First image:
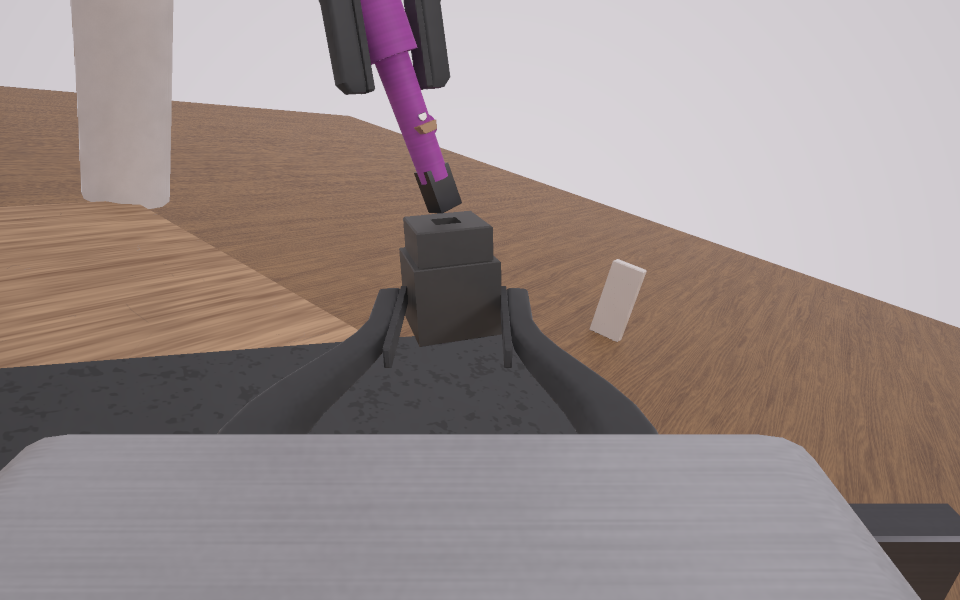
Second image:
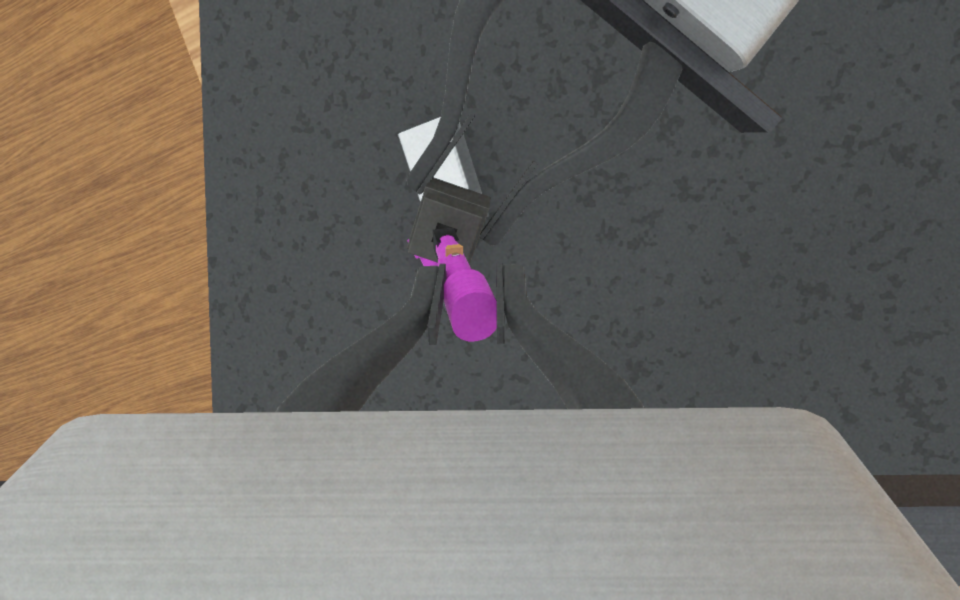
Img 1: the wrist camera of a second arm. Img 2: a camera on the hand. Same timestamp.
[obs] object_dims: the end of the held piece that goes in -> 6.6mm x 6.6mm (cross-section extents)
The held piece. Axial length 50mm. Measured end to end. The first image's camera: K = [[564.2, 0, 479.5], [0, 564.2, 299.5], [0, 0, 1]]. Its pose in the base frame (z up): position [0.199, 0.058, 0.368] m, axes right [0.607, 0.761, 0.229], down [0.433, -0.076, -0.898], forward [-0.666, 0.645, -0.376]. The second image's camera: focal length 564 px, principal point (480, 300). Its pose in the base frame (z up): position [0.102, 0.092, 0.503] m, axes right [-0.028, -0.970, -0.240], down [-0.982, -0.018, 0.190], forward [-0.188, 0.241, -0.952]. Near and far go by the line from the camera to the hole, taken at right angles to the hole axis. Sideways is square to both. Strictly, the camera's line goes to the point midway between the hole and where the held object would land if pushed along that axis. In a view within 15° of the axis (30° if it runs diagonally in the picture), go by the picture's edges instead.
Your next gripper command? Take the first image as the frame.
Tilt the held piece's tail end 16.7 deg right, pivoting on its tip. Turn it 20.3 deg clockwise, as seen from its tail end. Then push it straight in.
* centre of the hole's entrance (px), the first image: (446, 220)
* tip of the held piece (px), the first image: (445, 208)
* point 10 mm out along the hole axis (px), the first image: (444, 181)
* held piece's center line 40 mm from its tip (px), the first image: (386, 45)
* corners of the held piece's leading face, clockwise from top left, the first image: (428, 213), (448, 203), (462, 203), (442, 213)
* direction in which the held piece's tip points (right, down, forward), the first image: [0.31, 0.87, 0.38]
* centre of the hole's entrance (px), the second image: (444, 235)
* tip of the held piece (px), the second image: (443, 238)
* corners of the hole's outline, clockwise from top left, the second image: (437, 222), (457, 229), (451, 248), (431, 241)
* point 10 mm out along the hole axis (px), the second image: (440, 243)
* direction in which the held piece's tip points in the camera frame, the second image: [-0.21, -0.47, 0.86]
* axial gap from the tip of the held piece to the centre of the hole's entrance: 3.3 mm
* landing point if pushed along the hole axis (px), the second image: (444, 235)
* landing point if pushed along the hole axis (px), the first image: (446, 221)
